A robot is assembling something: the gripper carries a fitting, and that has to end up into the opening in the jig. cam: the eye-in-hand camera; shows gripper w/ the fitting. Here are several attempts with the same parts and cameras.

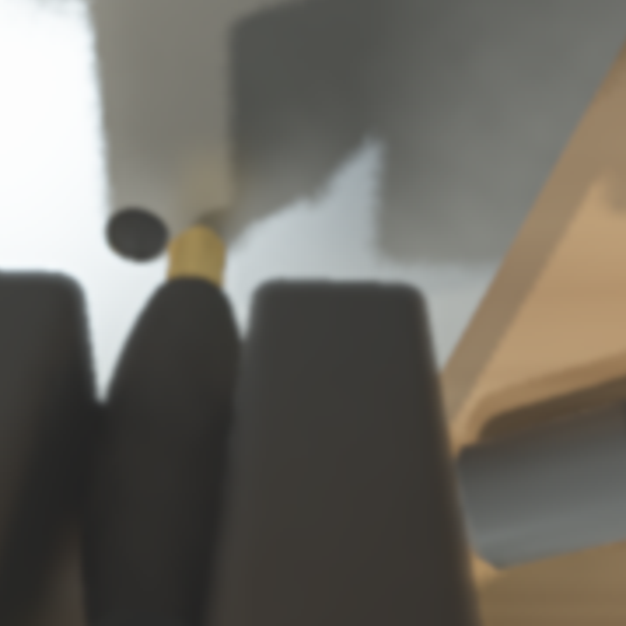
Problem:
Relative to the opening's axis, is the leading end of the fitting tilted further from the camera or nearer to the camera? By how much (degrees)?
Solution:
1° further

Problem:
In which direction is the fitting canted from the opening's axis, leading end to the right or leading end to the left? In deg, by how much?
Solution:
2° left

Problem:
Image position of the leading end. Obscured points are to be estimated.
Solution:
(199, 241)

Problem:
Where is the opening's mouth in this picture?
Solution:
(137, 236)

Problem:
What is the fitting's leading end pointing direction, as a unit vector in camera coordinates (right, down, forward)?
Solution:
[0.08, -0.68, 0.73]

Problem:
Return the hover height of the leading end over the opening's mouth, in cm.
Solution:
0.02

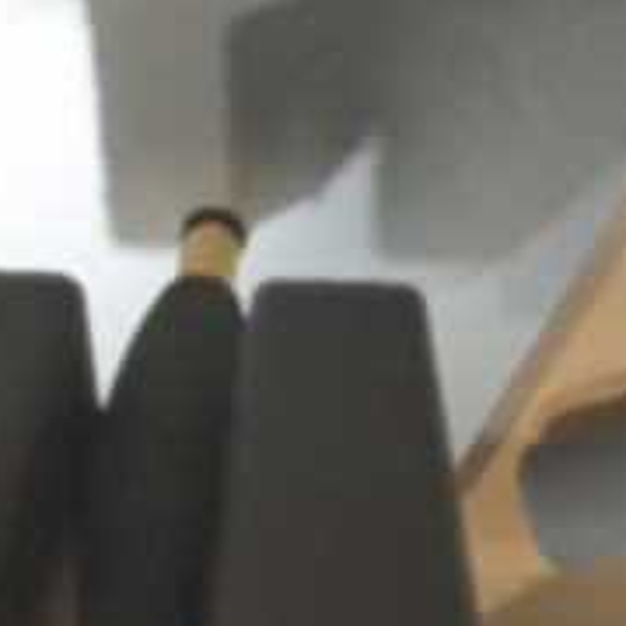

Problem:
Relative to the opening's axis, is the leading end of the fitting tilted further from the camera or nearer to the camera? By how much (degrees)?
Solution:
0°

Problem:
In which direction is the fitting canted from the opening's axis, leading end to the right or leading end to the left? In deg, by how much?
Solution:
0°

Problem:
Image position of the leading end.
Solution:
(213, 238)

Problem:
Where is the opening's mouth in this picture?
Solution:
(213, 236)

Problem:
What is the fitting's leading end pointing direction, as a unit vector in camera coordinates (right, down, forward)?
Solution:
[0.12, -0.69, 0.72]

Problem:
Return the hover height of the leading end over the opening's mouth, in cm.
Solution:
0.02

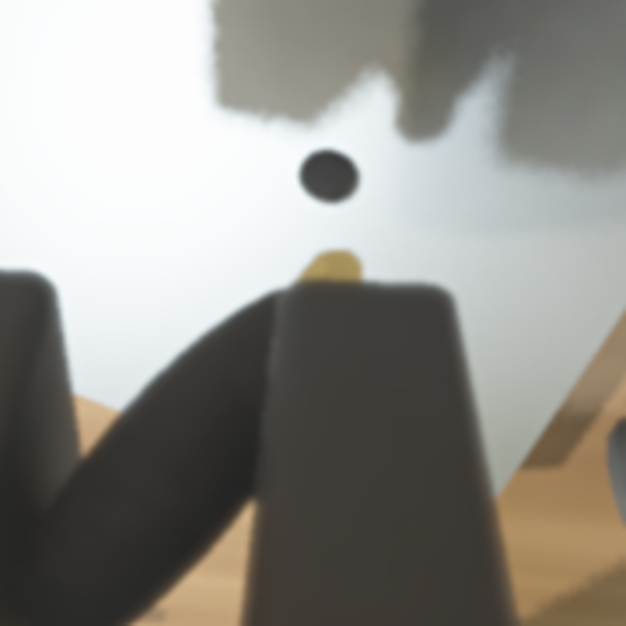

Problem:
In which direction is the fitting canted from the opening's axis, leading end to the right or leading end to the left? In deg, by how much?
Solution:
14° right

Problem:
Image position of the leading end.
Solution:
(346, 264)

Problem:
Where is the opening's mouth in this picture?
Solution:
(328, 177)

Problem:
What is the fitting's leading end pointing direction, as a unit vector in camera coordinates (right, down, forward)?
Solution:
[0.48, -0.59, 0.65]

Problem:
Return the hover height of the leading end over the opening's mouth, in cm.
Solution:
0.88

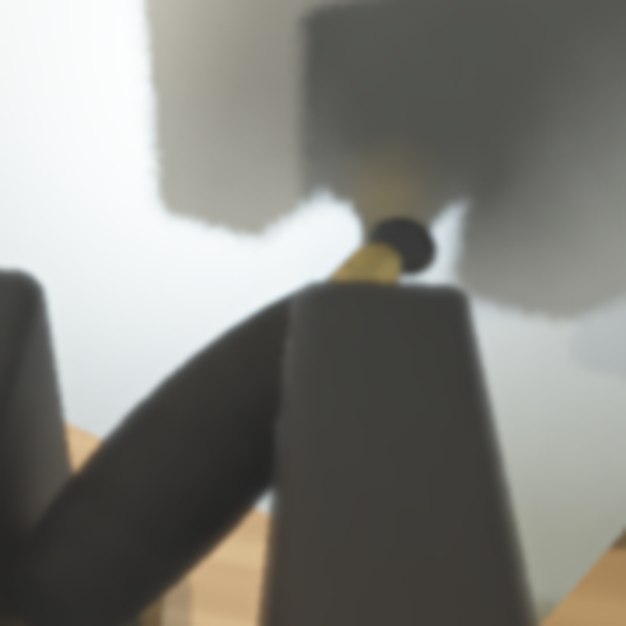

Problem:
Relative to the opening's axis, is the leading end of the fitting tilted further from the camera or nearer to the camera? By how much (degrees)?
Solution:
4° nearer

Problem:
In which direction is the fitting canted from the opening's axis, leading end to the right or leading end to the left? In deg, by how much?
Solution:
15° right

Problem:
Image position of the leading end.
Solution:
(384, 260)

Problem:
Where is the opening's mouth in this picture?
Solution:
(401, 247)

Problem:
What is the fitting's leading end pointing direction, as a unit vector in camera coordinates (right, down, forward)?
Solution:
[0.57, -0.59, 0.57]

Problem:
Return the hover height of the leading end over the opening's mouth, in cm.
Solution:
0.04

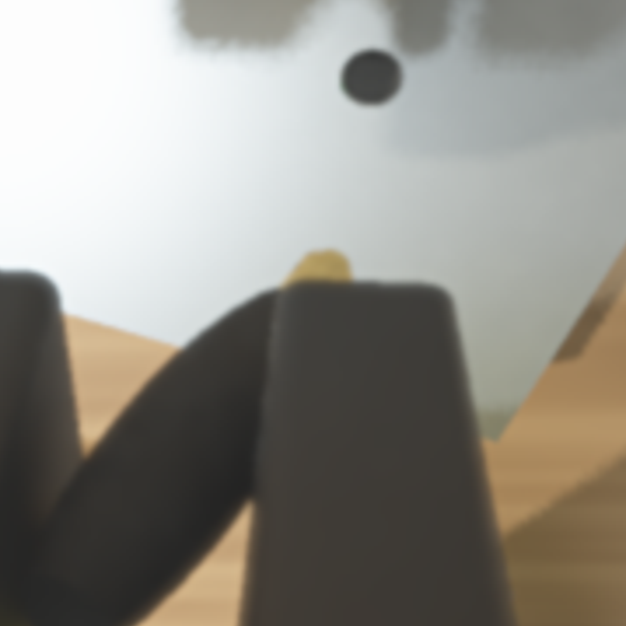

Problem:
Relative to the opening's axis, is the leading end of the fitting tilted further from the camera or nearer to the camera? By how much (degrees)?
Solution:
3° further

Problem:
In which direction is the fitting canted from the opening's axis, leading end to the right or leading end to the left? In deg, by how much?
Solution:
20° right

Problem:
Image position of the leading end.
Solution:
(334, 264)

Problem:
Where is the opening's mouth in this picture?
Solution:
(371, 78)

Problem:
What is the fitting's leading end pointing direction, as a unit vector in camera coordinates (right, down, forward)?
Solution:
[0.45, -0.59, 0.67]

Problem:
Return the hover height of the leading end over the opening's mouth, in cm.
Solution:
1.41

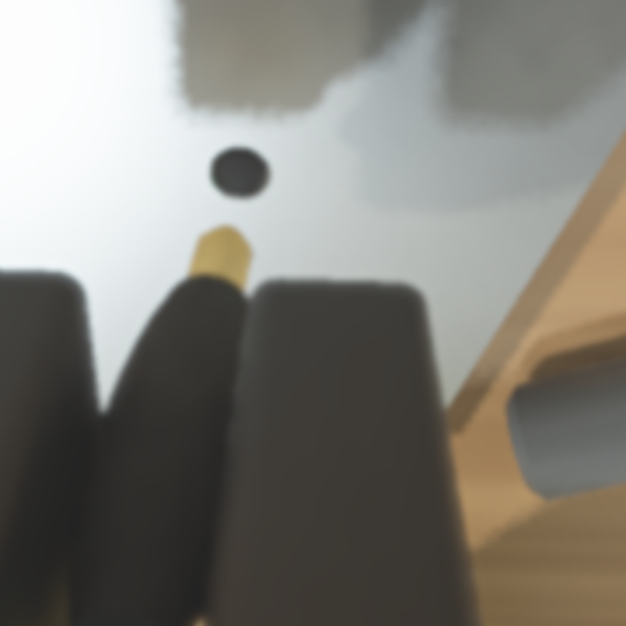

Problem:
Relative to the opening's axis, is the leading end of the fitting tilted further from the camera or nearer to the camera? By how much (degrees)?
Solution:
0°

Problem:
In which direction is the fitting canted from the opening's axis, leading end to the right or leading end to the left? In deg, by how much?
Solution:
2° right

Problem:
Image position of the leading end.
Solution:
(226, 239)

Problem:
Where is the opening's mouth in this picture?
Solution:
(239, 173)

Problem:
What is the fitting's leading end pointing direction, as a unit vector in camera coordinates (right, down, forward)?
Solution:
[0.16, -0.68, 0.71]

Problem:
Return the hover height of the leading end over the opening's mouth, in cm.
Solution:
0.90

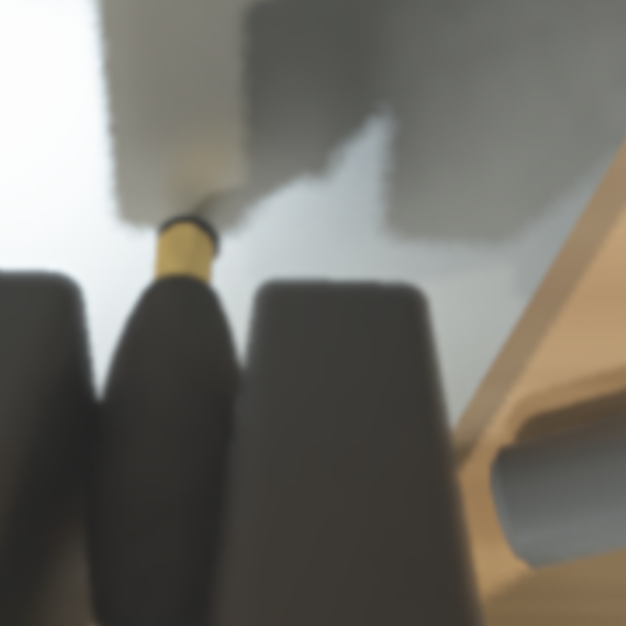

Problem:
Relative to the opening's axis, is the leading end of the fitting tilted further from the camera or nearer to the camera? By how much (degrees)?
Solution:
1° further

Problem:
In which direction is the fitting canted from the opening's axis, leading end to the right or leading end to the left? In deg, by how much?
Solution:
5° left

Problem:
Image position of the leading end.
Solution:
(184, 238)

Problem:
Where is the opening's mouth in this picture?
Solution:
(188, 244)

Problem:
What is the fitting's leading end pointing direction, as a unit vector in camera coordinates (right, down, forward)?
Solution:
[0.03, -0.69, 0.73]

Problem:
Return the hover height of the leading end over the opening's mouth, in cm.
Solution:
0.14

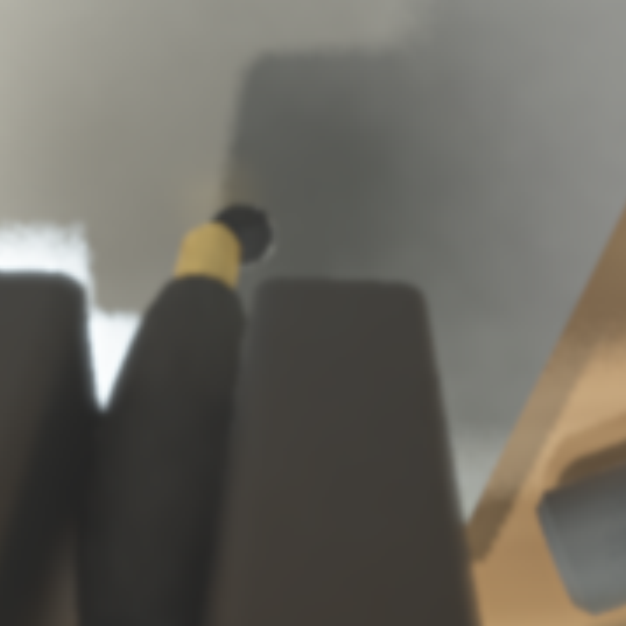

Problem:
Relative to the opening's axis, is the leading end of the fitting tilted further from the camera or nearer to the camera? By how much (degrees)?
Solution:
14° nearer

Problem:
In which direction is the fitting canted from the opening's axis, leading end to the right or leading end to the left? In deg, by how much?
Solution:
2° right

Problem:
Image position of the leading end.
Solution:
(213, 238)

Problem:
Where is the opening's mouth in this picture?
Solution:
(241, 236)

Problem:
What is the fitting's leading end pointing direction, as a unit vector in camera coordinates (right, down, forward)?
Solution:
[0.12, -0.69, 0.72]

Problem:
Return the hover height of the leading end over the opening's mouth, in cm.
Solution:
0.16
